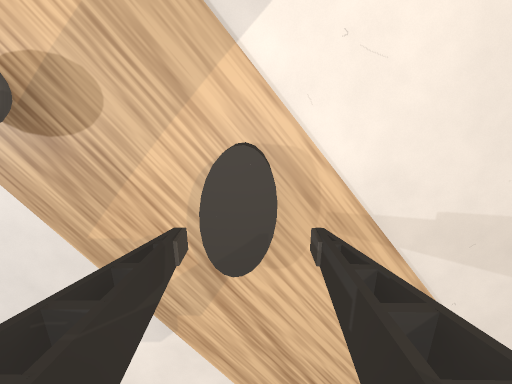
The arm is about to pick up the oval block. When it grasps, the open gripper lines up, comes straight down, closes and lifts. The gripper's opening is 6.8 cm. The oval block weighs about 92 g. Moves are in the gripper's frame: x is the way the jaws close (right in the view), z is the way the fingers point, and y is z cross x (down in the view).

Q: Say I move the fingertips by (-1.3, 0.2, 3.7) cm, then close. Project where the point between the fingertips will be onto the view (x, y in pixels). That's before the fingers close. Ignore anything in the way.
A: (232, 216)

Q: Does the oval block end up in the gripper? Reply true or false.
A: false
